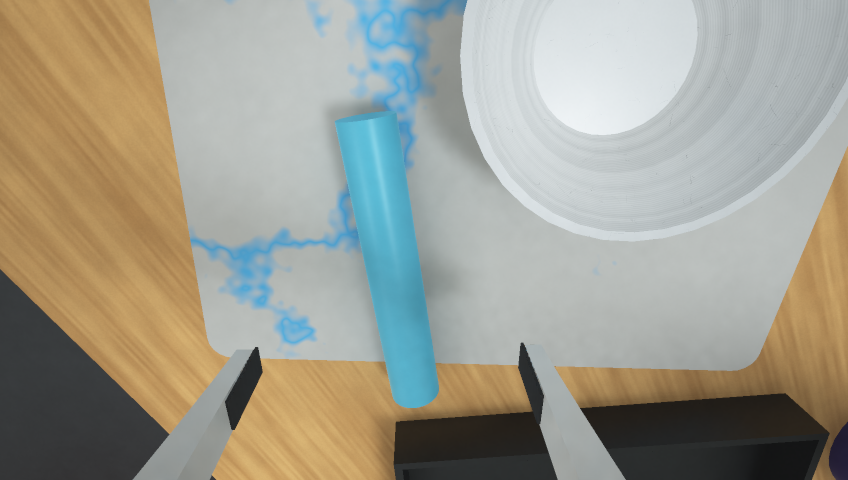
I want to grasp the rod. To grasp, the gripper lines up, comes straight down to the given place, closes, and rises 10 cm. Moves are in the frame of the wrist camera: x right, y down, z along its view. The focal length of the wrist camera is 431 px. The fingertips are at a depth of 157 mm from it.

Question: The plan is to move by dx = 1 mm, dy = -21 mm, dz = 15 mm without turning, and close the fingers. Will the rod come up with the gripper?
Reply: No.
